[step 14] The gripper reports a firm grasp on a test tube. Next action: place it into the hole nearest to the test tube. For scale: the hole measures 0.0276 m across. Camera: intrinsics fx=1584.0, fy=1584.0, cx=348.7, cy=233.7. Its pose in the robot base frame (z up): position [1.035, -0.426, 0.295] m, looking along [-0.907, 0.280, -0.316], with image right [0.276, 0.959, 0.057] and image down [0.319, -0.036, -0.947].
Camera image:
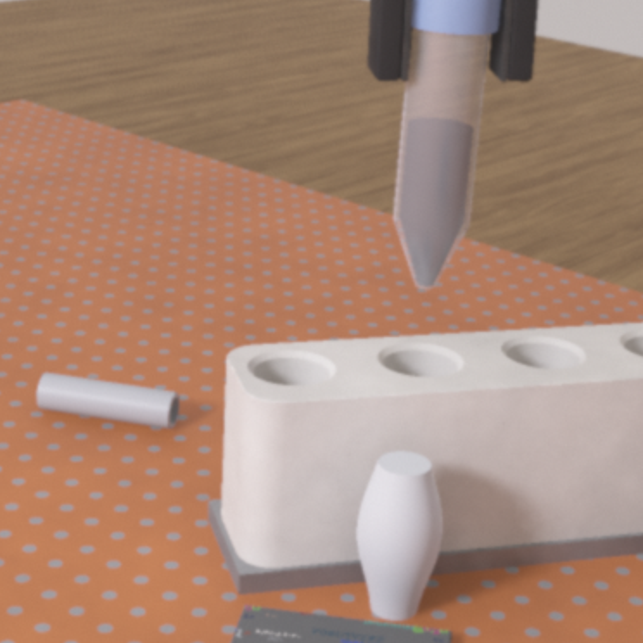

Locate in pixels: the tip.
[424, 285]

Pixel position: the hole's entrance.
[420, 359]

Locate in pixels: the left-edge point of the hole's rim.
[382, 356]

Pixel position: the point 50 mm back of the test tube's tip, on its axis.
[438, 151]

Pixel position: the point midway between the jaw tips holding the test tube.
[449, 75]

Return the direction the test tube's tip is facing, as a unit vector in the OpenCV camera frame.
[-0.08, 0.95, 0.30]

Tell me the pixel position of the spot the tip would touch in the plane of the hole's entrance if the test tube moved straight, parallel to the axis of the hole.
[419, 357]

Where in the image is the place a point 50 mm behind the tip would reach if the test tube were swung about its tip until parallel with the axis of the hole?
[435, 151]

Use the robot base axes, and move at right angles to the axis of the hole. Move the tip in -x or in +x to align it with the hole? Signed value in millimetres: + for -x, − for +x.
-1.8

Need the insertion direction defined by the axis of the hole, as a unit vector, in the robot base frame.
[0.00, 0.00, -1.00]

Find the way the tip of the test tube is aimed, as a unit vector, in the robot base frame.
[0.01, -0.02, -1.00]

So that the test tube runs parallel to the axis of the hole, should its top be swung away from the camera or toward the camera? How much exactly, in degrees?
Toward, 1°
